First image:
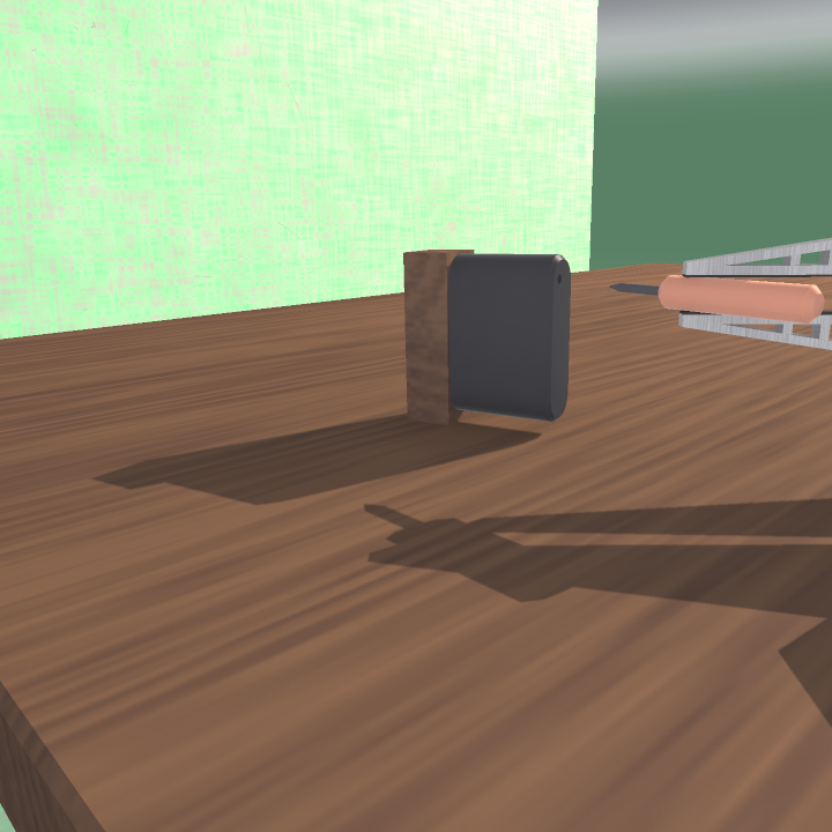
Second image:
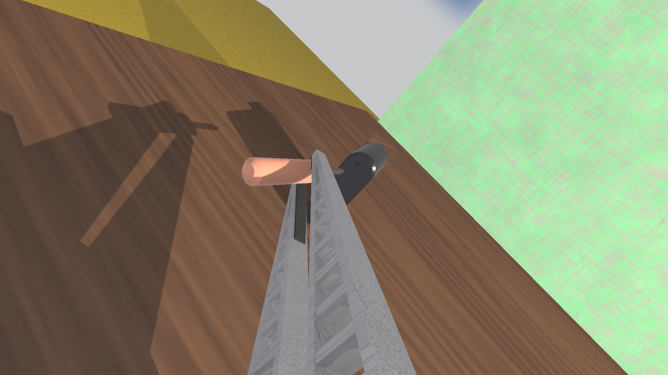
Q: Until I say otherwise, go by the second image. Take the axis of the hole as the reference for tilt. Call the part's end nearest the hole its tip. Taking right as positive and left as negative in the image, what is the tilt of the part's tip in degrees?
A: 14°
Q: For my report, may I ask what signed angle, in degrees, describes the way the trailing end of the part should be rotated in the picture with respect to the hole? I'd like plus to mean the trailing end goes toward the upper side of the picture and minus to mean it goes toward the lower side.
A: -11°
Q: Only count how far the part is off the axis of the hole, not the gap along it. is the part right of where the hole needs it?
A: no
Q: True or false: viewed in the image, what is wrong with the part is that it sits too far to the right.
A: False
